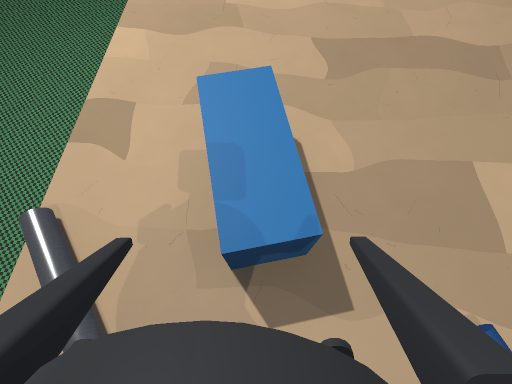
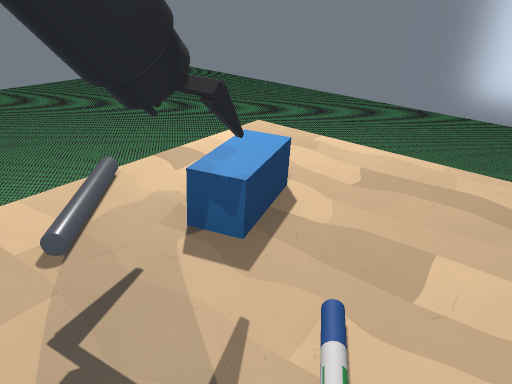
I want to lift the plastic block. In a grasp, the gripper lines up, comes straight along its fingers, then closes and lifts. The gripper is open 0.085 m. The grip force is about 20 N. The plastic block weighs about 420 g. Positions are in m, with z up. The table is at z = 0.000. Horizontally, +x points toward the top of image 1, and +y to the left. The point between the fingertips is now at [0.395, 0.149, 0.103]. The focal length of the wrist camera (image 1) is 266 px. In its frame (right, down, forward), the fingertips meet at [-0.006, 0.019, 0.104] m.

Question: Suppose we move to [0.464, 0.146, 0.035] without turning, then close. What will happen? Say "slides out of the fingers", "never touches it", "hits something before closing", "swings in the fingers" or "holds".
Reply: holds

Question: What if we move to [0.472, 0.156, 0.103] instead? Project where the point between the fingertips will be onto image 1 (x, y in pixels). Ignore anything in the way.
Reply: [230, 92]

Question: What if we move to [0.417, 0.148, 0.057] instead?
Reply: [248, 223]
